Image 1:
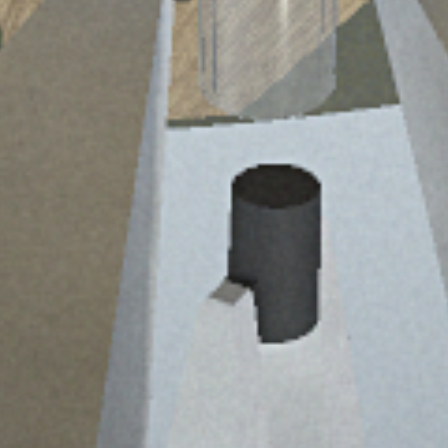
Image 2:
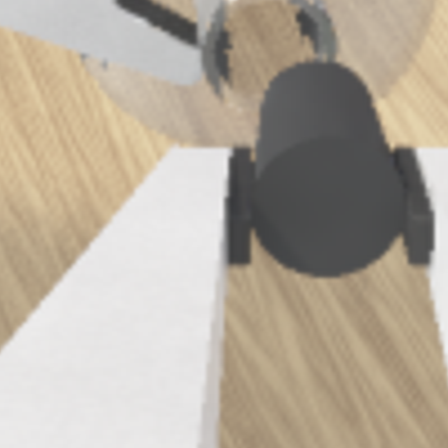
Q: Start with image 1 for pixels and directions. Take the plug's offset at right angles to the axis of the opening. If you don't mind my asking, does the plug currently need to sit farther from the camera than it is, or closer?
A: closer
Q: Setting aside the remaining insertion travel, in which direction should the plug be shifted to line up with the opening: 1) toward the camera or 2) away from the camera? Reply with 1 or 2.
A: 1
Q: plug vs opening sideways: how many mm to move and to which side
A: 1.9 mm, left
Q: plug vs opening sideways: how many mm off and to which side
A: 1.9 mm, right
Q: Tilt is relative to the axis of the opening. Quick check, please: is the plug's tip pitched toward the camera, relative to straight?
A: No
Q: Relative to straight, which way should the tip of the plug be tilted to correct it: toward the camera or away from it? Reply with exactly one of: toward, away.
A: toward
